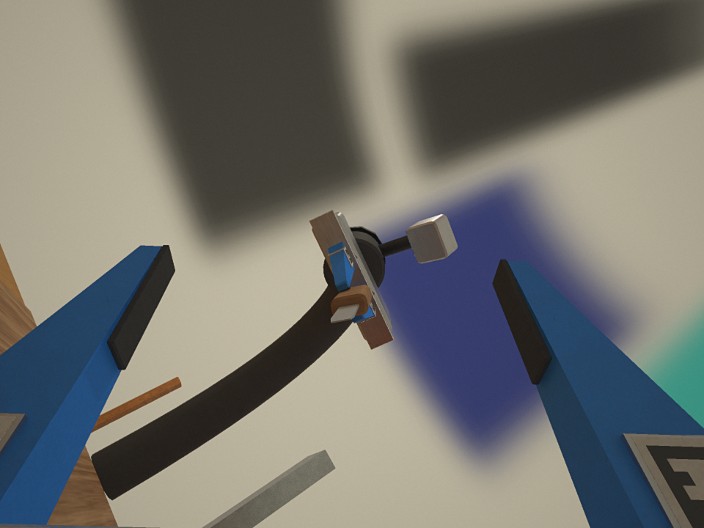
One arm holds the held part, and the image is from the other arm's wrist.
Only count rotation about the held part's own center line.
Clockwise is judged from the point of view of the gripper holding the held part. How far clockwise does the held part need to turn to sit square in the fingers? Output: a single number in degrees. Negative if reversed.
13.3

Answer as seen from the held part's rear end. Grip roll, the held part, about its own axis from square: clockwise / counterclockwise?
counterclockwise

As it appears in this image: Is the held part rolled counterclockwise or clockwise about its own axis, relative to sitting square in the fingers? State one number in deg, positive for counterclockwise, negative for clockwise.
-13.3

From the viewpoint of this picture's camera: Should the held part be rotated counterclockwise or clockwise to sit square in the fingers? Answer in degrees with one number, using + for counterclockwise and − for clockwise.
13.3
